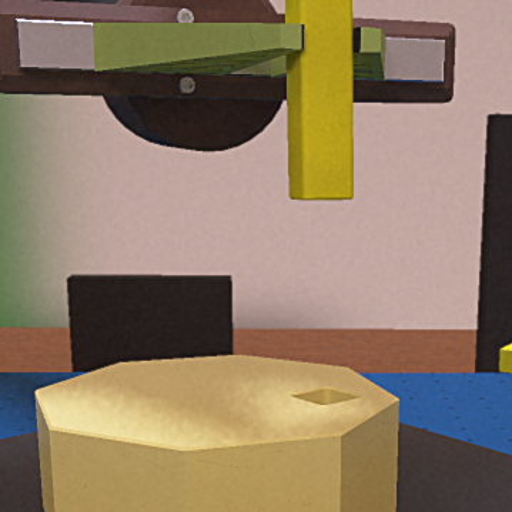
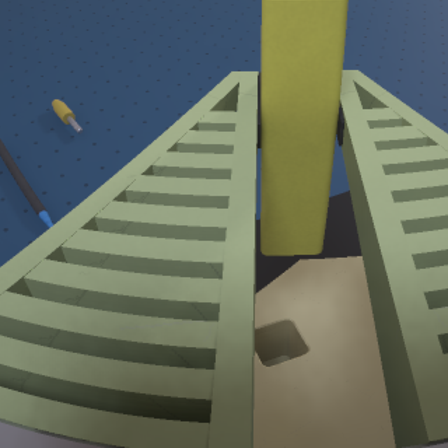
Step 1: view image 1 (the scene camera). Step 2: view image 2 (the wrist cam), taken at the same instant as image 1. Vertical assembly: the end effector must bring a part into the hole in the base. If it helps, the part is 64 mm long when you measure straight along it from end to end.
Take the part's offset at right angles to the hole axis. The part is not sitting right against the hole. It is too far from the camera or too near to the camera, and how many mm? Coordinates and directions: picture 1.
Too near to the camera, by 1.5 mm.
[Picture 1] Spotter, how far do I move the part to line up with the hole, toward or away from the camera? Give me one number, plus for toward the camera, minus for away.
-1.5 mm
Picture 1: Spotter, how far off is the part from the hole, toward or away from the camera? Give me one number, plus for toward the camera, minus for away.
+1.5 mm
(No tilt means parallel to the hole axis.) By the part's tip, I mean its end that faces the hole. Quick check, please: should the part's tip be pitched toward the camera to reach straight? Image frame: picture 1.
No
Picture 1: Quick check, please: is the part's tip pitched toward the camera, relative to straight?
Yes
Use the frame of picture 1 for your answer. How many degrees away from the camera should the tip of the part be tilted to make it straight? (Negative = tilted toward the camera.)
2°
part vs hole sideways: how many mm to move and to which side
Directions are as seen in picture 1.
1.5 mm, right
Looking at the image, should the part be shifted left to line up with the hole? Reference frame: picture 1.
No
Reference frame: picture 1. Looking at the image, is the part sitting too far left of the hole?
Yes
